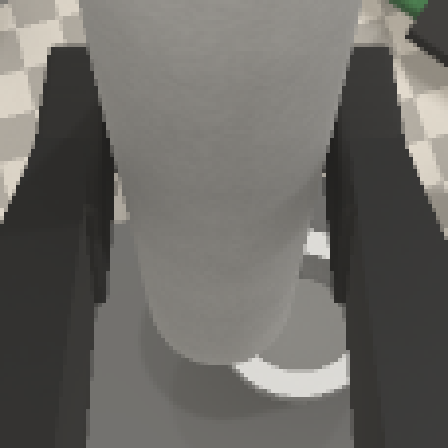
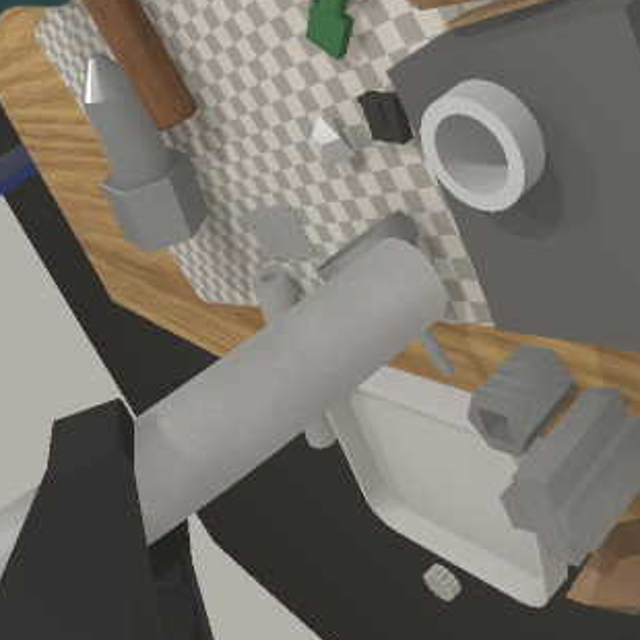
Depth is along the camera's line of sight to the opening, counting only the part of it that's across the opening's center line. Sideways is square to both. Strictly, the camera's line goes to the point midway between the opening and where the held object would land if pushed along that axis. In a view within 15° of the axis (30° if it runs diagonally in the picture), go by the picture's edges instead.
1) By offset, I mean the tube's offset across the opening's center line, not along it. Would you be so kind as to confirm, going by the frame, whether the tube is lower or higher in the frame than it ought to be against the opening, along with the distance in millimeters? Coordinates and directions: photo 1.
Lower, 2.5 mm

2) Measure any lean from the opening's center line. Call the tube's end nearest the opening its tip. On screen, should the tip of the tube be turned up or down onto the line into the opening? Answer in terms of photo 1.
up

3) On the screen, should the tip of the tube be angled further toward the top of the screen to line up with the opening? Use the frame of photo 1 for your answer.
Yes

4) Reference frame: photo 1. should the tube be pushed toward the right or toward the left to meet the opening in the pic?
toward the right

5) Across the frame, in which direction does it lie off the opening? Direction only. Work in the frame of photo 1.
left

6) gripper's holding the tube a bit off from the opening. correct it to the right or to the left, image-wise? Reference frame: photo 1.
to the right
